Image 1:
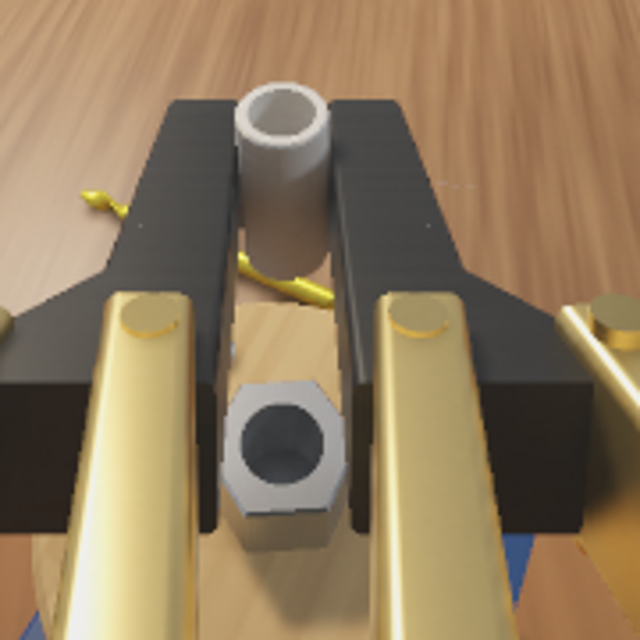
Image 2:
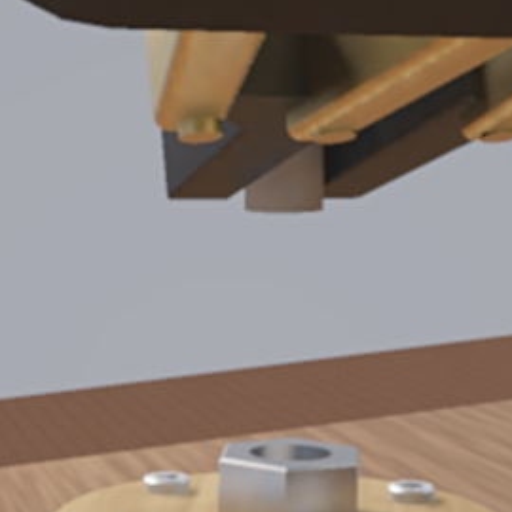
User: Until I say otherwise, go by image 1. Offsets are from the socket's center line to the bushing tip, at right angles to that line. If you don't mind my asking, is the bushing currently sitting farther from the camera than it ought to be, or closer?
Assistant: farther
